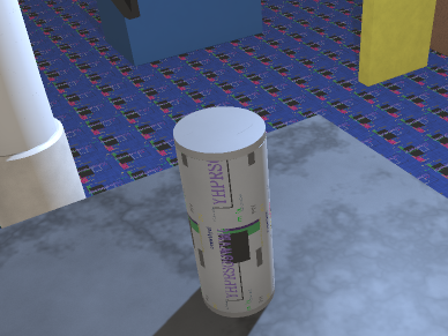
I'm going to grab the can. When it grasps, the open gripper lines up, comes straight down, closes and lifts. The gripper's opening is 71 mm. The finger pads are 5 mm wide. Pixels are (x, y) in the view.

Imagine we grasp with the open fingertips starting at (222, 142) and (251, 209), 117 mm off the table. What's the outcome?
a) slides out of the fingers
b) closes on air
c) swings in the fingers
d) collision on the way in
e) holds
d
